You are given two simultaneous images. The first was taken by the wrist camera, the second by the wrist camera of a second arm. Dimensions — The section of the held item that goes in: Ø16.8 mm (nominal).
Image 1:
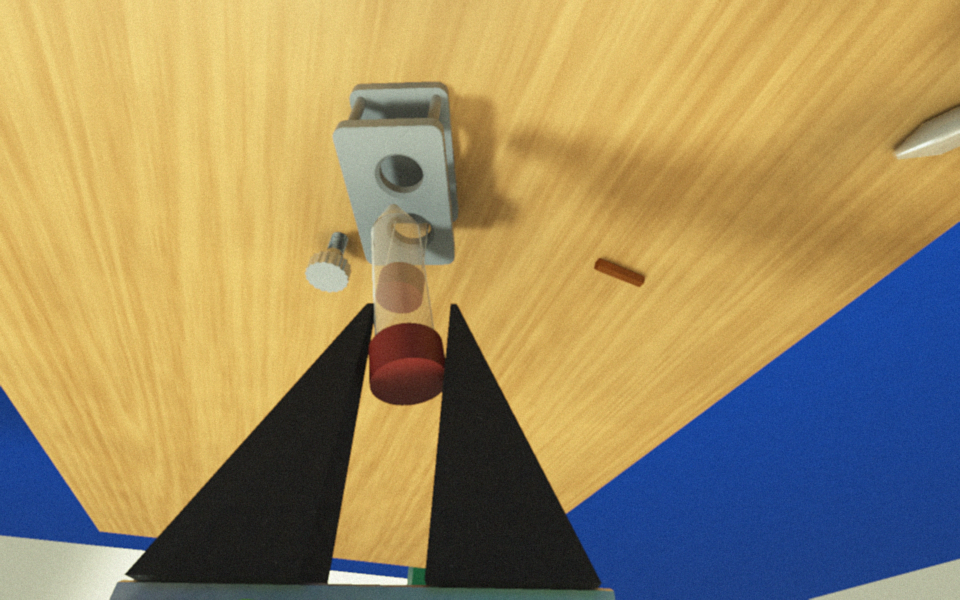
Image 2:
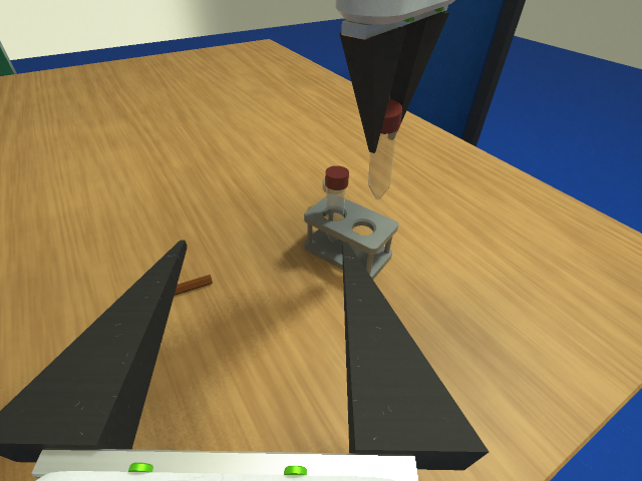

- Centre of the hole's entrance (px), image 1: [400, 177]
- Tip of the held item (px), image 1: [393, 208]
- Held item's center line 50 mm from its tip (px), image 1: [402, 301]
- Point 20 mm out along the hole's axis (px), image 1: [394, 204]
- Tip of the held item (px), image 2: [378, 197]
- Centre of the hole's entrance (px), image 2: [363, 226]
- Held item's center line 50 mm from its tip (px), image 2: [382, 147]
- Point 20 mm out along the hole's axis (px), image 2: [365, 208]
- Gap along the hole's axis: 38.8 mm
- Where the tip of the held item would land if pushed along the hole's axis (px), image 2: [372, 234]
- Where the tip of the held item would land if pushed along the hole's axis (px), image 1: [406, 153]

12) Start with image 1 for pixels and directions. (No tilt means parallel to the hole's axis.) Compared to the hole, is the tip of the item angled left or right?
Left.

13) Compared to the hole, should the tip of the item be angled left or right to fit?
Right.

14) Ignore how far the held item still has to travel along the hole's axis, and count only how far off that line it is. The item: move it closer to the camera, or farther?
Farther

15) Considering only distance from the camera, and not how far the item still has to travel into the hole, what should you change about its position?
Move it farther from the camera

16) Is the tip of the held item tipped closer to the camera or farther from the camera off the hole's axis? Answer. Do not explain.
Farther

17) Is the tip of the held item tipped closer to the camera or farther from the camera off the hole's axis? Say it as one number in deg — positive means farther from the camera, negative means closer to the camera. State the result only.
6

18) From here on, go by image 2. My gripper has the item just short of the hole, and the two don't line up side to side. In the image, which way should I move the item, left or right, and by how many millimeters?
Left, 8.6 mm

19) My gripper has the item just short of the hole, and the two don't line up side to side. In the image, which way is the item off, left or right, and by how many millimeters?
Right, 8.6 mm
